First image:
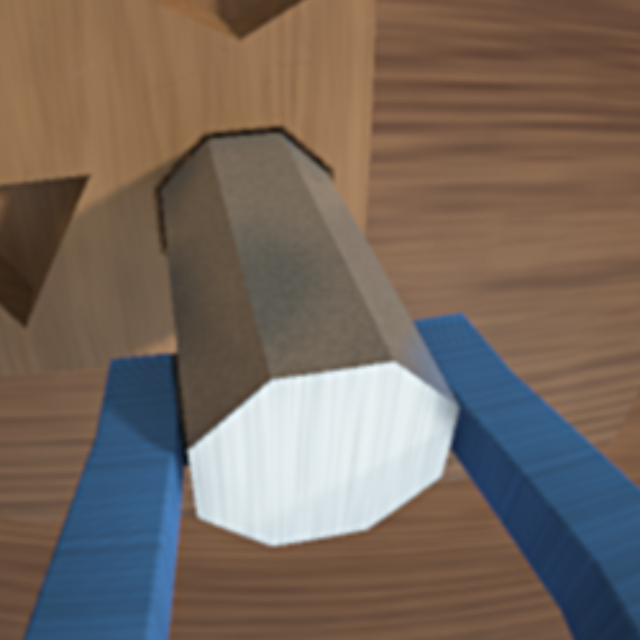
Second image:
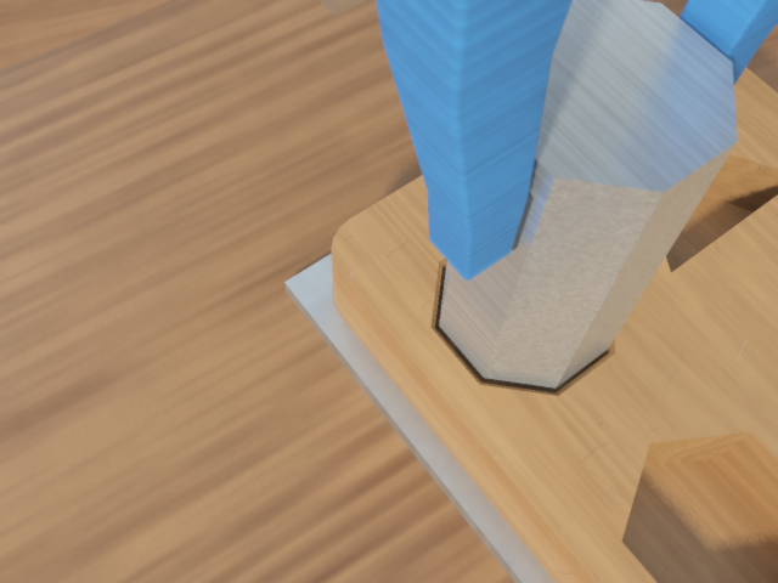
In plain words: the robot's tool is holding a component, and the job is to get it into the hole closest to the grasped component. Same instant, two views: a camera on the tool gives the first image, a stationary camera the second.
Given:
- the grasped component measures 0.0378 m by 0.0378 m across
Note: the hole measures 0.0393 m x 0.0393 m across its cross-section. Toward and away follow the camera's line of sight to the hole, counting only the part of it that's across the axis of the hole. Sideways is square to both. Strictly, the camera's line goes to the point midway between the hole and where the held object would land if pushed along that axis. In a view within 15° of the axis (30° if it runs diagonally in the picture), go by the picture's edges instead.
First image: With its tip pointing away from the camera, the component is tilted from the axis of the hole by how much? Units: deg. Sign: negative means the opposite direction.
0

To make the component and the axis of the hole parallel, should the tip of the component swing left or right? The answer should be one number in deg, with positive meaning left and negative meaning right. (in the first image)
0
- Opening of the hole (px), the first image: (246, 211)
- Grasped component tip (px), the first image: (246, 211)
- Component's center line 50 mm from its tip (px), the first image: (292, 356)
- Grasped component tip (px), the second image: (525, 306)
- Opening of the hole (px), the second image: (525, 306)
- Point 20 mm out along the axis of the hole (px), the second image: (542, 262)
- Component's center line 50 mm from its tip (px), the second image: (575, 177)
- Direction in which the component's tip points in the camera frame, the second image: [-0.04, 0.47, 0.88]
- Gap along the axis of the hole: 0.2 mm
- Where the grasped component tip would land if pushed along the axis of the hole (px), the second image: (525, 306)
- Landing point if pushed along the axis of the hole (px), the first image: (246, 211)

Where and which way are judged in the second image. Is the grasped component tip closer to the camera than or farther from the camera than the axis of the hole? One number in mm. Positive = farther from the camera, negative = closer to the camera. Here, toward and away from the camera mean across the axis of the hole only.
-0.1
